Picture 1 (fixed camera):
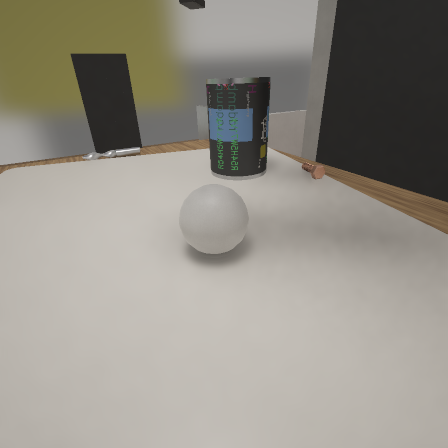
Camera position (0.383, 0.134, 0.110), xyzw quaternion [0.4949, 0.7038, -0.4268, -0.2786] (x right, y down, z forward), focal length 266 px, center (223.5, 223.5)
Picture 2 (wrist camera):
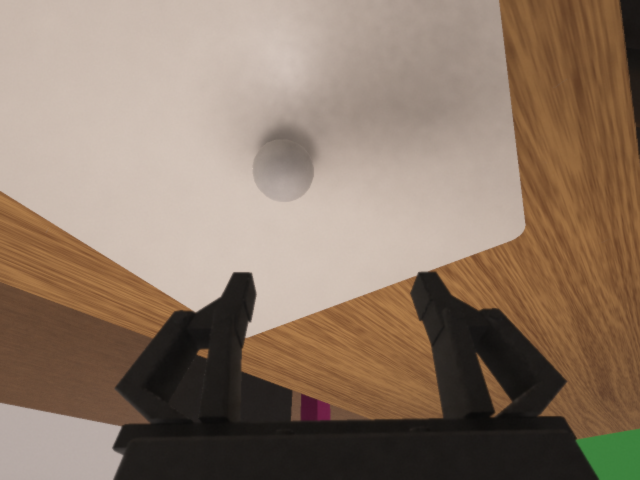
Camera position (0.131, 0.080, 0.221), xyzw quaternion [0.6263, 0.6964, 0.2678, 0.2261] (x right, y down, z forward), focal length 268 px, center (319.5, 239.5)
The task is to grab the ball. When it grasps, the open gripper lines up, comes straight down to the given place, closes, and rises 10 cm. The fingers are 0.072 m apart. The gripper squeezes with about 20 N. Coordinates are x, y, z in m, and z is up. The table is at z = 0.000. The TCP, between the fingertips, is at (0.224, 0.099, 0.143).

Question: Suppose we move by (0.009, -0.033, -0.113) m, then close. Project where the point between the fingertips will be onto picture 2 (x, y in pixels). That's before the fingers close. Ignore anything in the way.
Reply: (282, 175)

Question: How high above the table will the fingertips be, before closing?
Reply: 0.030 m

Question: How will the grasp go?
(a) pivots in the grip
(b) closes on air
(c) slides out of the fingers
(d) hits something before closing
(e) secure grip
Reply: e
